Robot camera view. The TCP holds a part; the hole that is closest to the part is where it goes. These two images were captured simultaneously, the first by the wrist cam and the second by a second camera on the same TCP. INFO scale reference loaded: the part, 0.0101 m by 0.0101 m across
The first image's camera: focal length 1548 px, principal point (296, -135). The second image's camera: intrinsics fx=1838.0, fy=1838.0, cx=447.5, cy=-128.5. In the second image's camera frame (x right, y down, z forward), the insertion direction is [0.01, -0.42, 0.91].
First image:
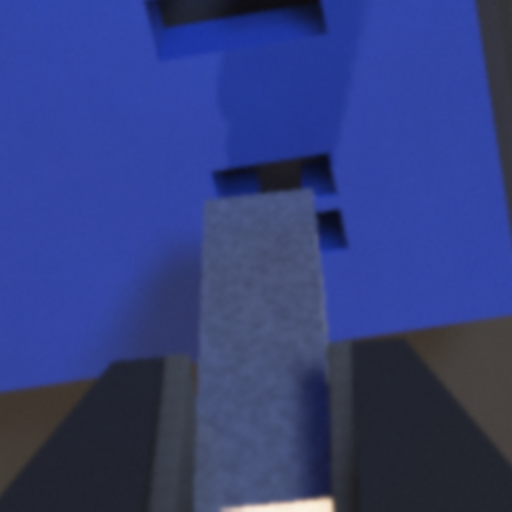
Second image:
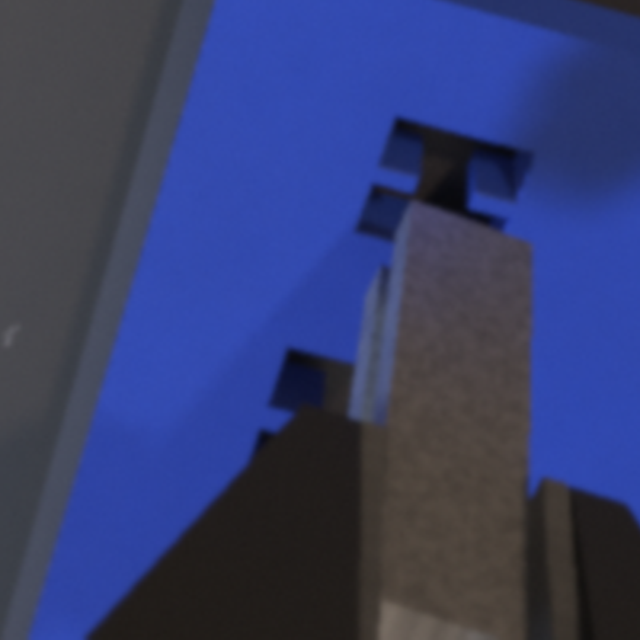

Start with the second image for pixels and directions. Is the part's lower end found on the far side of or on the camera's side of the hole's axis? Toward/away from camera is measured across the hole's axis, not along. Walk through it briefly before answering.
The second image: tip at (448, 270), hole at (444, 193)
The first image: tip at (264, 239), hole at (280, 211)
Let g be the gap along the axis, d the offset away from the second image's camera, and s the offset to the right in the second image
s ≈ 0.5 mm
In the second image it looks 5.9 mm out along the axis: 0.57 g + 0.82 d = 5.9
In the first image it looks 2.6 mm out along the axis: 0.59 g - 0.72 d + 0.36 s = 2.6
Solving: g = 7.0 mm, d = 2.4 mm
So: Far side
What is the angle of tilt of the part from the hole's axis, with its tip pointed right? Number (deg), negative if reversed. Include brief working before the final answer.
Tip at (448, 270)
30 mm back along its center line: (424, 569)
If it were straight, that would be at (442, 563)
The difference has a component of 18.4 px left
At about 15.84 px/mm, that's 18.4 / 15.84 = 1.2 mm
Its back end leans asin(1.2 / 30) = 2° that way, so its tip points right
So: 2
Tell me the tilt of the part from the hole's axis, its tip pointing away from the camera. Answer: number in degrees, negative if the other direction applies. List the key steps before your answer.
If it were straight, the part would be seen about 37° from end-on
It's seen about 38° from end-on
Its back end leans 38 - 37 = 1° away from the camera, so its tip points towards the camera
So: -1
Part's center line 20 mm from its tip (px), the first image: (268, 385)
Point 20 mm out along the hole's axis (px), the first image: (280, 352)
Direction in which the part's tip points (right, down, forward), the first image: [-0.04, -0.37, 0.93]
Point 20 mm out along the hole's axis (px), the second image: (440, 356)
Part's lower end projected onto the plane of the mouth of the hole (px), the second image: (449, 217)
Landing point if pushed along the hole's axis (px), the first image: (265, 195)
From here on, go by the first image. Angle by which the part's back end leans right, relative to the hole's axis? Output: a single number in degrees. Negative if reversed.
1
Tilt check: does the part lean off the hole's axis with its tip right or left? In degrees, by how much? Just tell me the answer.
1° left
